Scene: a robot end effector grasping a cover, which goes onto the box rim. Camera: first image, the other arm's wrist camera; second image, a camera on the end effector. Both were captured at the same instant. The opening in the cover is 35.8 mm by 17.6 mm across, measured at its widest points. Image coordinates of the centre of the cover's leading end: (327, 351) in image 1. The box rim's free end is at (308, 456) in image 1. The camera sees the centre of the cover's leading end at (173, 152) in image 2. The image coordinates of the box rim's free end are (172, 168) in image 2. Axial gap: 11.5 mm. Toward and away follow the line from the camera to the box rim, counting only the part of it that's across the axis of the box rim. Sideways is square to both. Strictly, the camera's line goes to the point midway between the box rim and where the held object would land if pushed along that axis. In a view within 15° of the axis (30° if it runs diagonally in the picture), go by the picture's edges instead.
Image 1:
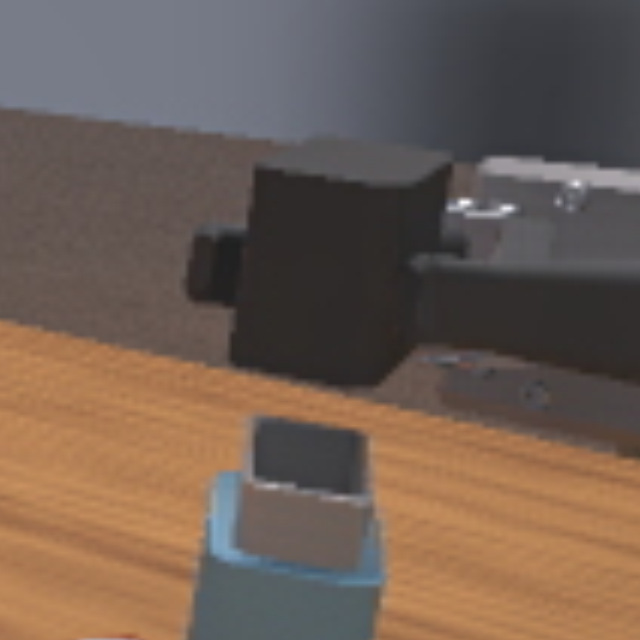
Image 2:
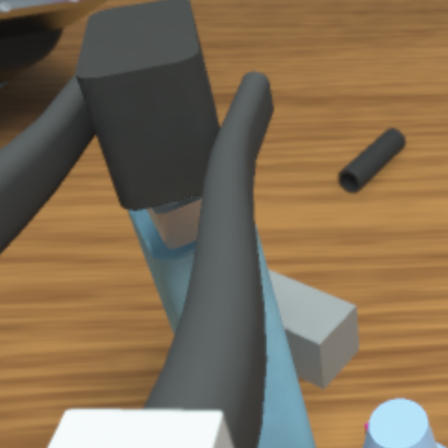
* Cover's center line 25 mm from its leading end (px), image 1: (355, 177)
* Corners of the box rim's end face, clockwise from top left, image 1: (249, 412), (366, 431), (374, 506), (243, 483)
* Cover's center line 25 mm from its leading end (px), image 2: (142, 44)
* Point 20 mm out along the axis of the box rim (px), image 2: (148, 93)
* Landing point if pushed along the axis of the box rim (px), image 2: (187, 196)
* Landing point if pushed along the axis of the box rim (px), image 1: (313, 428)

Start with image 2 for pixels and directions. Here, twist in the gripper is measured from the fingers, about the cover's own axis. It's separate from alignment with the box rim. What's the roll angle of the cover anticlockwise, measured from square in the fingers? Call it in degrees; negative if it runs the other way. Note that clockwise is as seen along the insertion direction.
22

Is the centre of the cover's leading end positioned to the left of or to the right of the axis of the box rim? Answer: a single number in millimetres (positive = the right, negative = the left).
1

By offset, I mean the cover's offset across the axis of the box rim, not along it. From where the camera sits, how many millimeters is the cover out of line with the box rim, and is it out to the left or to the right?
1 mm, to the right

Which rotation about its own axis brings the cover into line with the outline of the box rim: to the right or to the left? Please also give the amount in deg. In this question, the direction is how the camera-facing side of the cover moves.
Right, 14°

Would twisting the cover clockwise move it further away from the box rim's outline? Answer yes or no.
Yes

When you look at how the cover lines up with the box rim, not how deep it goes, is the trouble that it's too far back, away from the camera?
No

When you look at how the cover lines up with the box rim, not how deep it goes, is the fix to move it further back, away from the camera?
Yes

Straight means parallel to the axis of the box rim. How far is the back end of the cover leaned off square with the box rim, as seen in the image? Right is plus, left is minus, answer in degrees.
2°

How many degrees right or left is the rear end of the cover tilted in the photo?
2° right.
